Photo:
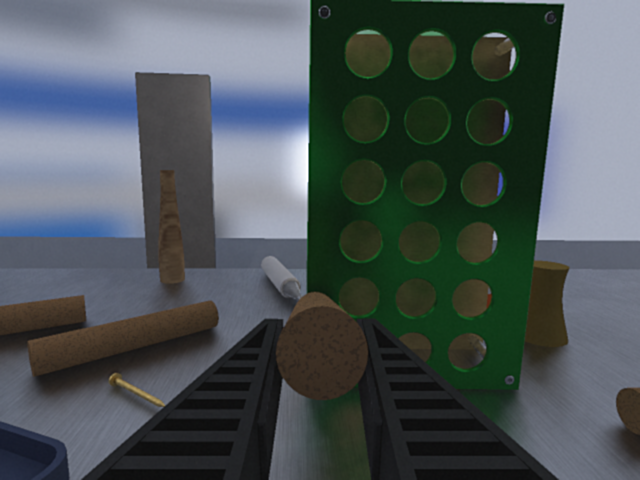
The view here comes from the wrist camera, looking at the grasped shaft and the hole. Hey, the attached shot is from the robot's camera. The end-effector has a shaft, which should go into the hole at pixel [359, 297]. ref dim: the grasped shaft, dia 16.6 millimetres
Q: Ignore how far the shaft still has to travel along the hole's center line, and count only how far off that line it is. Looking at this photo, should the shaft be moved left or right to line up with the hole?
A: It should be moved right.

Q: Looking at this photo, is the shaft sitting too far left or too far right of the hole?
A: It's sitting too far left.

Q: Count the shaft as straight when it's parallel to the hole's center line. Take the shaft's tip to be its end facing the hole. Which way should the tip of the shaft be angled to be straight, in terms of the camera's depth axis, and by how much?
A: Toward the camera, 16°

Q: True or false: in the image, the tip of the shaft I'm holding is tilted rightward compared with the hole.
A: False

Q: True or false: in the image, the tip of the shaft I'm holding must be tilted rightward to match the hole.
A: True

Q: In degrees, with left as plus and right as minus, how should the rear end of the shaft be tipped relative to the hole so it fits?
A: +4°
